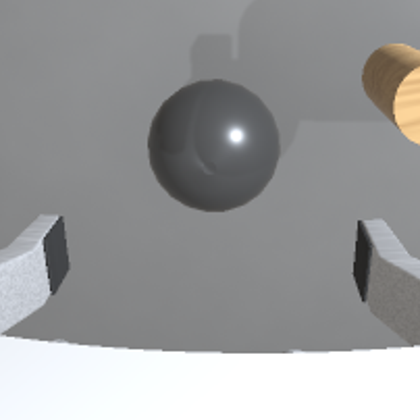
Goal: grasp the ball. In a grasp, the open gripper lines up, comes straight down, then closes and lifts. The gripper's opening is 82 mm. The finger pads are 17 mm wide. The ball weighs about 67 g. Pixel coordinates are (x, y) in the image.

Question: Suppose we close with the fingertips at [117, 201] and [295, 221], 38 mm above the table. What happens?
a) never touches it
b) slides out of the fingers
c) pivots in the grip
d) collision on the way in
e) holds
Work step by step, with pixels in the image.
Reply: Way in: clear.
The fingers overlap it by 13 mm from their tips.
They meet a corner or a slope.
That's too steep for friction to hold.
Answer: b
